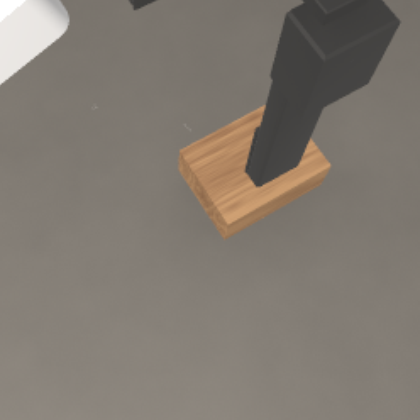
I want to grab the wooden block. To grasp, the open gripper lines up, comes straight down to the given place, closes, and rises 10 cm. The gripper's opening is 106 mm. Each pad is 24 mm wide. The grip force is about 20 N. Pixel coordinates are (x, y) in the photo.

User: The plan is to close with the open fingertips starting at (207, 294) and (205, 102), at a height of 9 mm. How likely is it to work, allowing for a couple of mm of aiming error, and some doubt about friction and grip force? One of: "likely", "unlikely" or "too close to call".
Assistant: too close to call
